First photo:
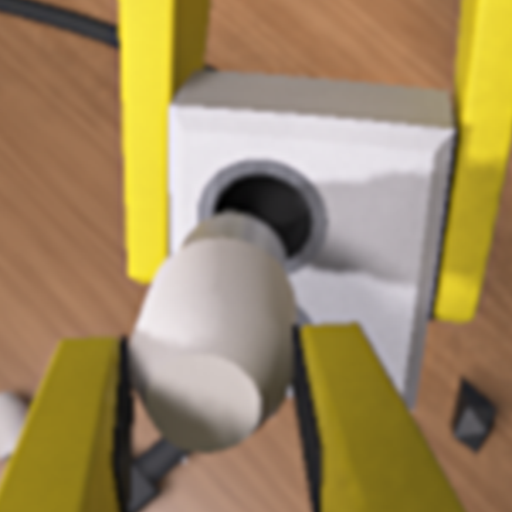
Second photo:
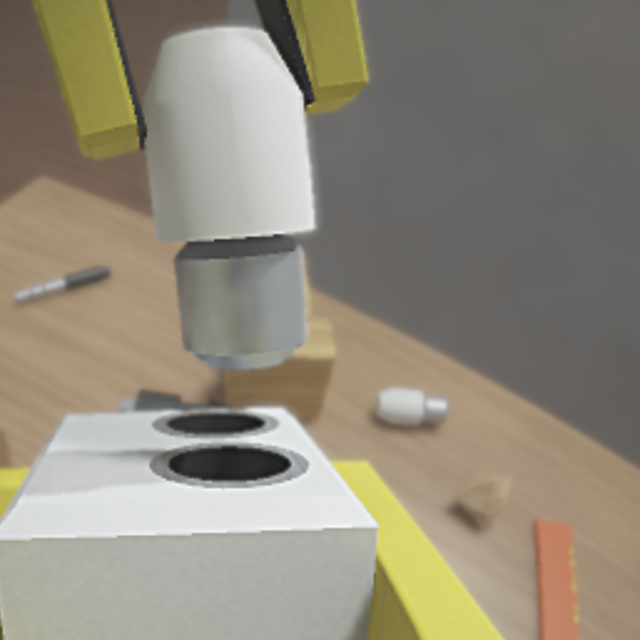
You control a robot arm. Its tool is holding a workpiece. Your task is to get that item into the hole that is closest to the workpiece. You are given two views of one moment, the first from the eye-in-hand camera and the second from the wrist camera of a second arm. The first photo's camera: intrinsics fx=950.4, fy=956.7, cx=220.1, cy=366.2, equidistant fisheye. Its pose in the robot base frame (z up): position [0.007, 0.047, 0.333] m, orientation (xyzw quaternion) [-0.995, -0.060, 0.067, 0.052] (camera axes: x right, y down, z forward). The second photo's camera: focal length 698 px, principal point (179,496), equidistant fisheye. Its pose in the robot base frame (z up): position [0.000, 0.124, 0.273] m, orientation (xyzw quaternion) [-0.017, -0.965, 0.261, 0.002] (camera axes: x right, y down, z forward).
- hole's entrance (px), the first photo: (261,220)
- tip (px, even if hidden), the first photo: (232,259)
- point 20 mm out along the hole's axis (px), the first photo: (238,291)
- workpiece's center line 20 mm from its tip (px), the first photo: (217,331)
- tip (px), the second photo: (246,358)
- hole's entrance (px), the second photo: (229,462)
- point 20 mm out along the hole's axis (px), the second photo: (227,287)
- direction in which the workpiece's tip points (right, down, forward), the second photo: [0.11, 0.90, 0.41]
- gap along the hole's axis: 12.0 mm
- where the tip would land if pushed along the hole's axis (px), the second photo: (246,462)
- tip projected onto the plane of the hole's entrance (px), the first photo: (247,219)

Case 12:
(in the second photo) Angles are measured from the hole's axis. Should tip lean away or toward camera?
toward

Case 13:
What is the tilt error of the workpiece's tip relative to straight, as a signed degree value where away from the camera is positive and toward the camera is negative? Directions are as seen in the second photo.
+6°

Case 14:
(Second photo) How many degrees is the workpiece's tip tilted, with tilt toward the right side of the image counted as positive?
4°

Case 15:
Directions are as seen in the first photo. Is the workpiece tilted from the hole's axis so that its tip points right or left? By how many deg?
3° left

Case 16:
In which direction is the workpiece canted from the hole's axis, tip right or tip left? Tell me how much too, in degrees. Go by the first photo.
3° left
